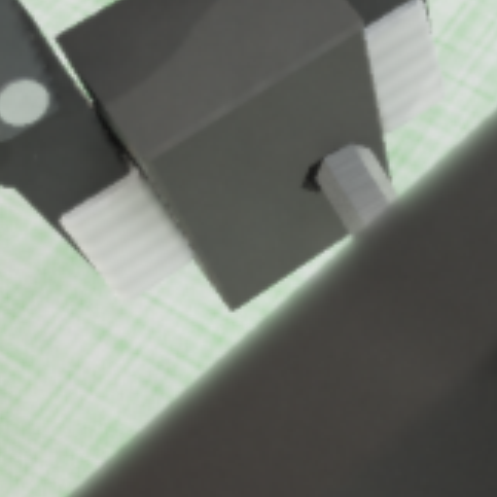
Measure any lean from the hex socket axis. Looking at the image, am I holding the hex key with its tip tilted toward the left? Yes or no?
No
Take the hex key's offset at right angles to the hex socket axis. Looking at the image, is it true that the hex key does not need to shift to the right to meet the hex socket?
Yes
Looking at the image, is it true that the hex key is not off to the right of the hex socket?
No
